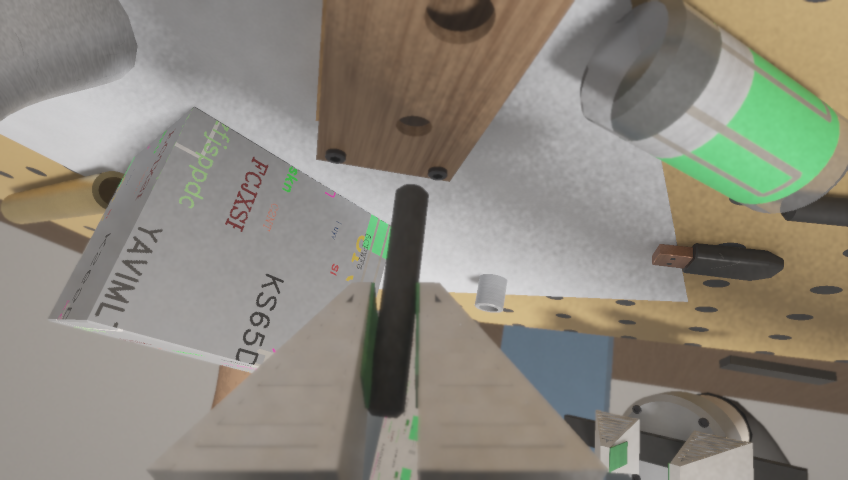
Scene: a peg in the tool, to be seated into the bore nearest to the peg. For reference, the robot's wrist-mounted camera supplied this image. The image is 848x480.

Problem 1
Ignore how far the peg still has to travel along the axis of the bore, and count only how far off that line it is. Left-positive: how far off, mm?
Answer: -0.7 mm
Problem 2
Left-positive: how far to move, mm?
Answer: 0.7 mm
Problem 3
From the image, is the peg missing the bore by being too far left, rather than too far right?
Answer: No
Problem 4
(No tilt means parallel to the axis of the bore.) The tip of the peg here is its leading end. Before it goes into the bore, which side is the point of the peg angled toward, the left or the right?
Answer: It's angled toward the right.
